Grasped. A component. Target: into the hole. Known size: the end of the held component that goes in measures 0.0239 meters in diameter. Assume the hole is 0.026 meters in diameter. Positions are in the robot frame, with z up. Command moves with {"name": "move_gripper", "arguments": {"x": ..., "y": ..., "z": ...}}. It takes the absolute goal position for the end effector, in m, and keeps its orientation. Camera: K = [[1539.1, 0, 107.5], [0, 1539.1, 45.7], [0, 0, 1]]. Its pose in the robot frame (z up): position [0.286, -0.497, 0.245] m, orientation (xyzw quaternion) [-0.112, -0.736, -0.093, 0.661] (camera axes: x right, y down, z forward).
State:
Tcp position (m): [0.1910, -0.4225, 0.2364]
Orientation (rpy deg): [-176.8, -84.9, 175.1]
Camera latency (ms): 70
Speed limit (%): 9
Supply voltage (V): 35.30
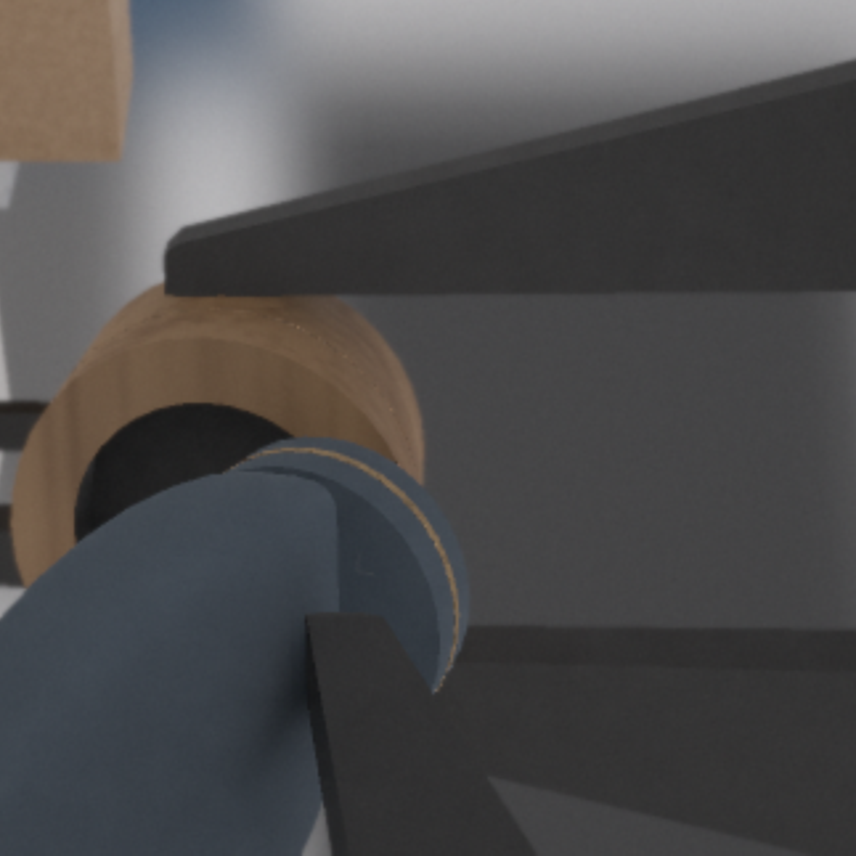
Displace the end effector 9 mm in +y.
{"name": "move_gripper", "arguments": {"x": 0.1910, "y": -0.4135, "z": 0.2364}}
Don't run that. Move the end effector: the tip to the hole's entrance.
{"name": "move_gripper", "arguments": {"x": 0.1816, "y": -0.4193, "z": 0.2253}}
